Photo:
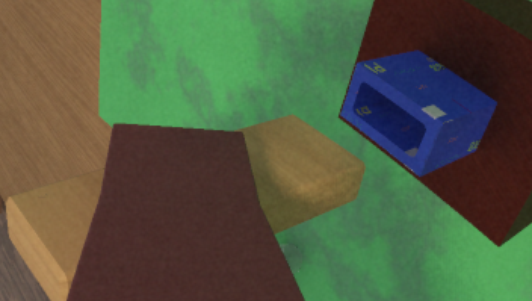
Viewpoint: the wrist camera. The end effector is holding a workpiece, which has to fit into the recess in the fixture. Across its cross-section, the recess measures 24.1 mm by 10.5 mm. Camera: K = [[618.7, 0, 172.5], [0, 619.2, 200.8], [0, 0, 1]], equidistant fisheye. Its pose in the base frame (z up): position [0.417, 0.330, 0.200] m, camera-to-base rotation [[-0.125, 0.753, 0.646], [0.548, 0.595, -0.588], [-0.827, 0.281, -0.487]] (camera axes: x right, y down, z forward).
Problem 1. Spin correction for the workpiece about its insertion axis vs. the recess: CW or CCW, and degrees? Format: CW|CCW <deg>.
CW 5

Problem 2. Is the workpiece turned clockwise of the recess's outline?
No.

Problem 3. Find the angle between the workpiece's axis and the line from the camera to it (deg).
46

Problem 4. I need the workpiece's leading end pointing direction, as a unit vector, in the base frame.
[0.00, 0.00, -1.00]

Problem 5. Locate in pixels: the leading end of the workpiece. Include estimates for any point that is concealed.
(325, 155)

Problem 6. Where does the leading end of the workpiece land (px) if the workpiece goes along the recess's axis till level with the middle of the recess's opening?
(418, 122)

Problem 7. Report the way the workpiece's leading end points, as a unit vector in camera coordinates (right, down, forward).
[0.83, -0.28, 0.49]

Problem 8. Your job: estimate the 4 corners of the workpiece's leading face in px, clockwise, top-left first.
(295, 117), (365, 164), (356, 195), (289, 146)

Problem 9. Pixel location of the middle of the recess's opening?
(387, 118)

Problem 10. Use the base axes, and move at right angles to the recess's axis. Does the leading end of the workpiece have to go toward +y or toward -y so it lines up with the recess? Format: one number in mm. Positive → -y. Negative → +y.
9

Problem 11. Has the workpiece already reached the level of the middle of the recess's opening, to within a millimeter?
No

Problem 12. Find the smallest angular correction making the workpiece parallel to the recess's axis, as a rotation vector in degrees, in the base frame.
[0, 0, 0]

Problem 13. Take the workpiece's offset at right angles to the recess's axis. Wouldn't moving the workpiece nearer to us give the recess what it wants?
No

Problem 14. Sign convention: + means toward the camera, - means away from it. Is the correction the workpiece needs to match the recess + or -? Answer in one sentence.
The correction is -.

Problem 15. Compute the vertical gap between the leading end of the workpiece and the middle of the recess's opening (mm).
36

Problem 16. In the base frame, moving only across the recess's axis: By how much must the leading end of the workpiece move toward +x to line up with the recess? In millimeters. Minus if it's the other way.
5

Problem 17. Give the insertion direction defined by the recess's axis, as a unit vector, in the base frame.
[0.00, 0.00, -1.00]
